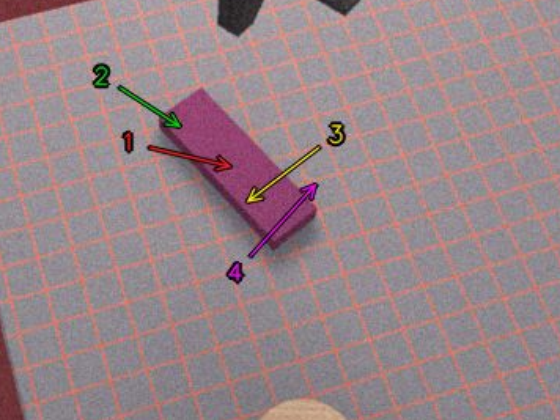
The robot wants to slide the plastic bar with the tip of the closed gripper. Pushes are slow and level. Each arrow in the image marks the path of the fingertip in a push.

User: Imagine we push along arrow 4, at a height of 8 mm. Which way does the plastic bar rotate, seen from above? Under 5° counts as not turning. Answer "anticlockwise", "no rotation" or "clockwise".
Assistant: anticlockwise
